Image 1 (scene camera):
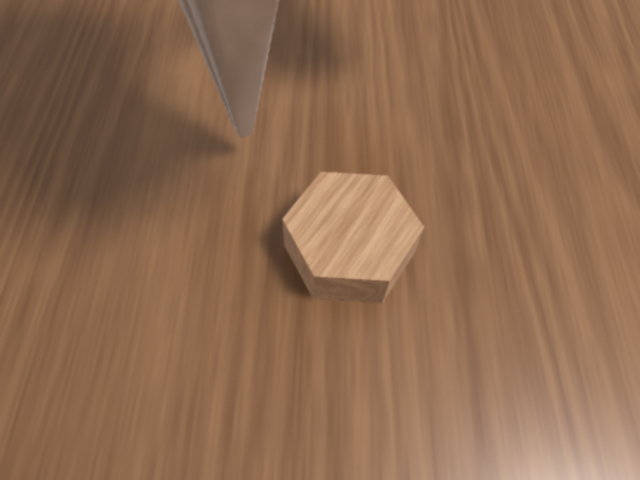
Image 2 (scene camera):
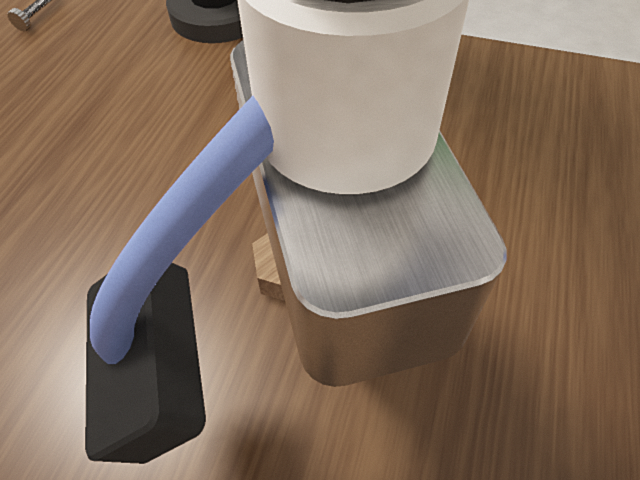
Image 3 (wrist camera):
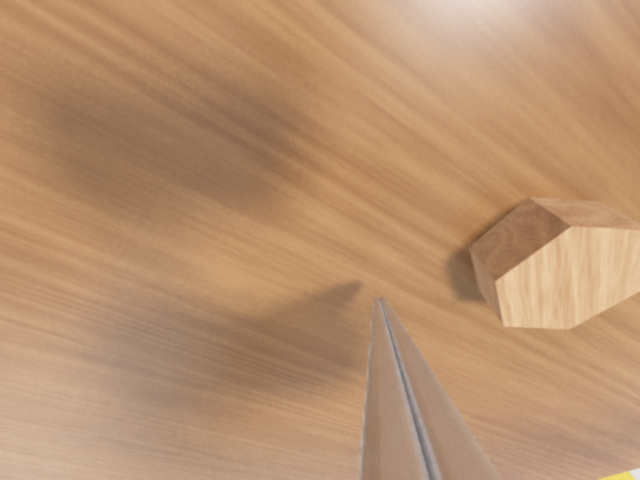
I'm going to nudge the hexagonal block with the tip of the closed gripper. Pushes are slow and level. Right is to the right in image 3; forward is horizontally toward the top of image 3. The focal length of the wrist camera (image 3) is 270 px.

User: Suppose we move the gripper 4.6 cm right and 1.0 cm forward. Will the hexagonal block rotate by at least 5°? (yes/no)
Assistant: no
